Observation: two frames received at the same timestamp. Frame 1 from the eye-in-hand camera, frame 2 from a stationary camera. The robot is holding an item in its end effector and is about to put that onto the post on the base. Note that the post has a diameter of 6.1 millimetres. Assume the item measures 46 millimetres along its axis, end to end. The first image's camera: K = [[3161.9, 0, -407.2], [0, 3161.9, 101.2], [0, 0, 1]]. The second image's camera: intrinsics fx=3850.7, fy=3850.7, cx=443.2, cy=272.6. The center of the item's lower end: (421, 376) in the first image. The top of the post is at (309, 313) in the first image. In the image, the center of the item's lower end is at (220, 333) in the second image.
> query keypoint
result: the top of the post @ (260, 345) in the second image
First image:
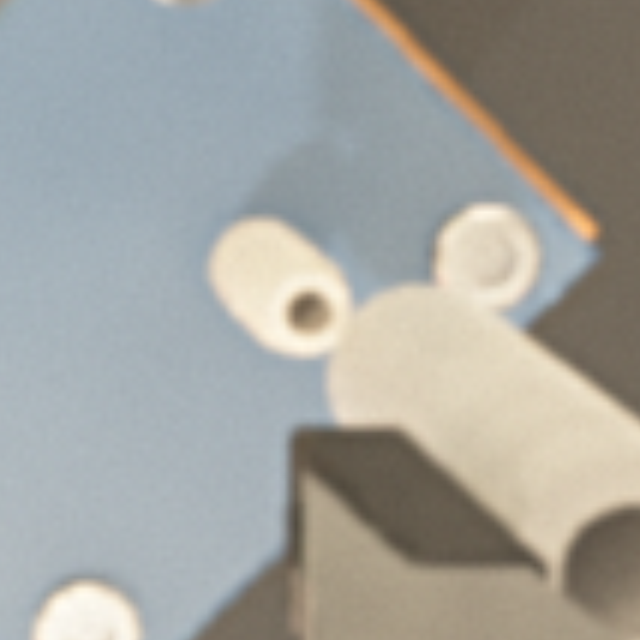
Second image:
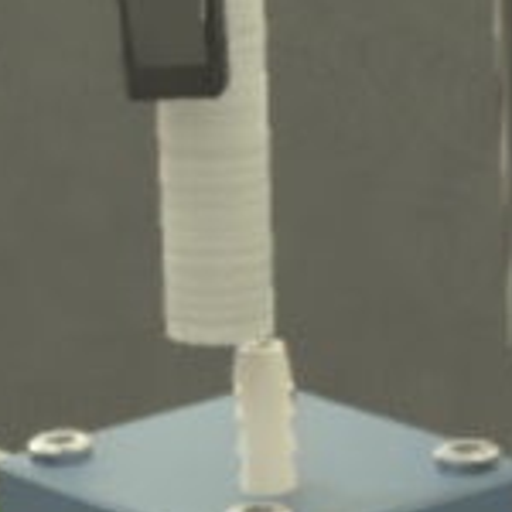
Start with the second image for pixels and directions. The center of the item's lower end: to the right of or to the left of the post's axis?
Left
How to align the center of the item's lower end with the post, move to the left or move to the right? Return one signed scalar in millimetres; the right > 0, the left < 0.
4
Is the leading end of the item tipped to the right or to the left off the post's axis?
Left
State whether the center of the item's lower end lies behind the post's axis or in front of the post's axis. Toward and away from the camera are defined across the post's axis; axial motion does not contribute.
In front
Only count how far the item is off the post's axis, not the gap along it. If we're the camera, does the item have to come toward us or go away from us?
away from us
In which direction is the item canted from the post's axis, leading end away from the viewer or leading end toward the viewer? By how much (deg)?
2 deg toward
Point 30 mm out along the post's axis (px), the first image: (435, 428)
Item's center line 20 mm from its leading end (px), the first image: (499, 448)
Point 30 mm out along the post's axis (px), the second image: (242, 60)
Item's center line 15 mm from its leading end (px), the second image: (215, 189)
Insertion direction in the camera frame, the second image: [0.05, 0.96, 0.26]
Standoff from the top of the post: 3 mm
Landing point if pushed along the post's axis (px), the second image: (222, 363)
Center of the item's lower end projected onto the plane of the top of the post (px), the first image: (408, 365)
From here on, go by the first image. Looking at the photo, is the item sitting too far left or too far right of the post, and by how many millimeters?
Too far right, 6 mm
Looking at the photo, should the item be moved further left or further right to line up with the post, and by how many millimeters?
Further left, 6 mm
